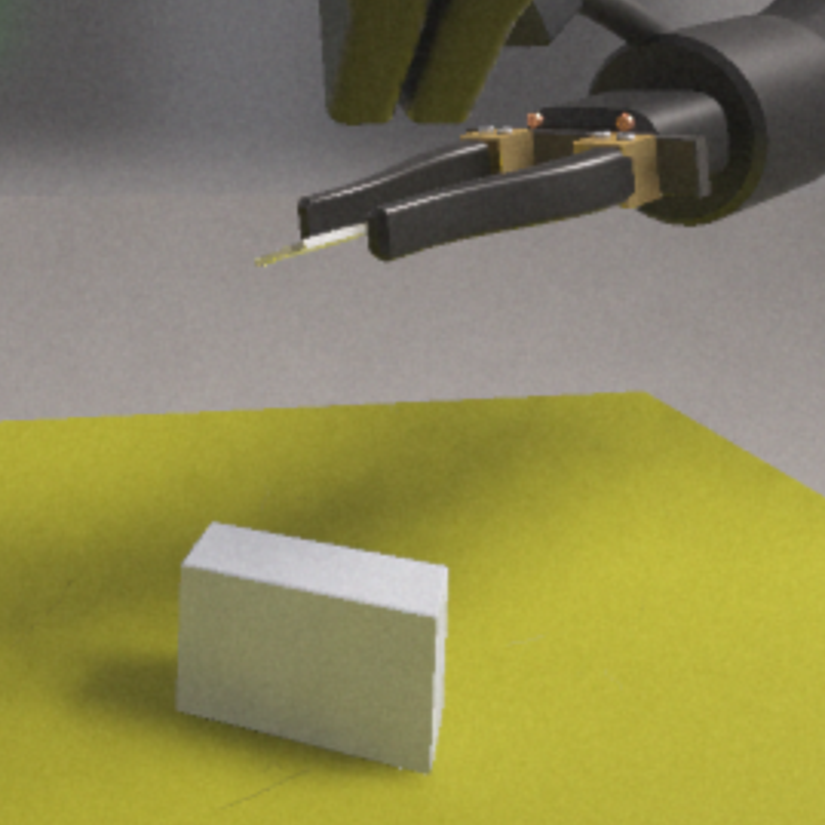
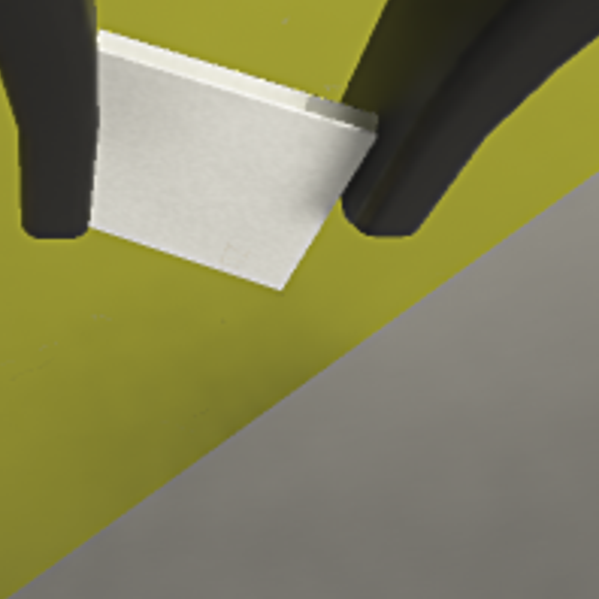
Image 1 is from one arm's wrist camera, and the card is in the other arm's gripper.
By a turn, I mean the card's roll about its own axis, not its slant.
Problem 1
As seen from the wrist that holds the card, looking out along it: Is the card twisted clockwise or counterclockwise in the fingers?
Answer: clockwise
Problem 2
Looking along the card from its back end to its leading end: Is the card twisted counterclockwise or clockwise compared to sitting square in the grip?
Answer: clockwise
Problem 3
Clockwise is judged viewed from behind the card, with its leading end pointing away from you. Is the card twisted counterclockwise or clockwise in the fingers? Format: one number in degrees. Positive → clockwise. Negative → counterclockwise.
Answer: 20
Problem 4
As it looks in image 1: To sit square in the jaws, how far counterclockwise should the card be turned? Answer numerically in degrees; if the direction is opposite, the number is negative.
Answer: -20
